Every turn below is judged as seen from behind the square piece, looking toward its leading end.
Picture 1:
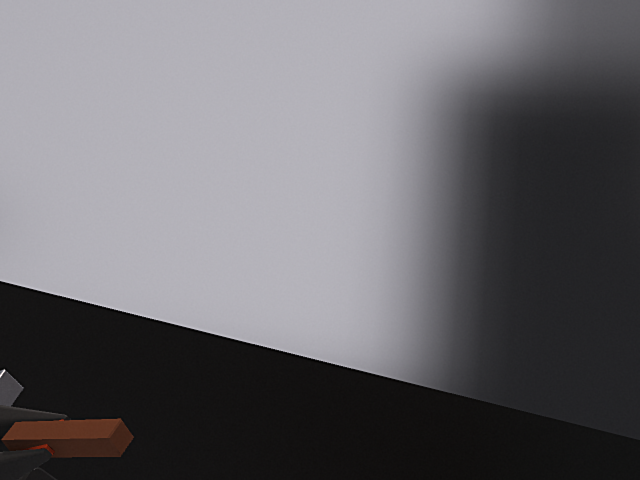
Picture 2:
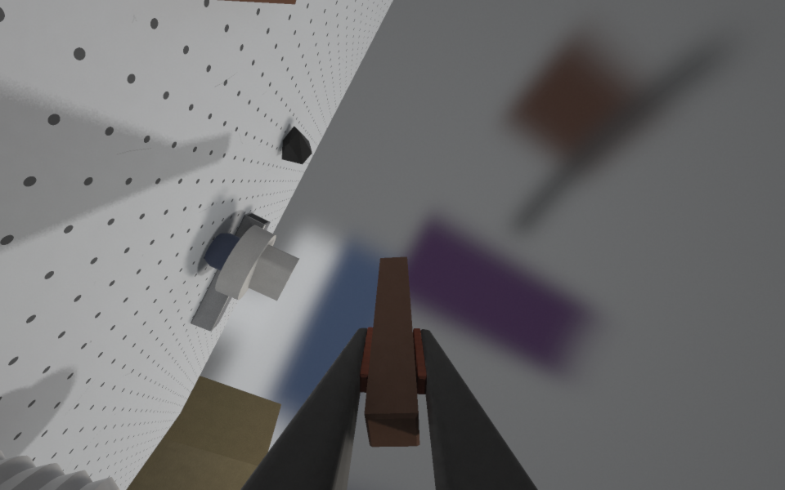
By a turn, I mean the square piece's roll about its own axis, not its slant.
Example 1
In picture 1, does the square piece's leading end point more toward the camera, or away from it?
toward
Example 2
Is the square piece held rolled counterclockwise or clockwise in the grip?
counterclockwise
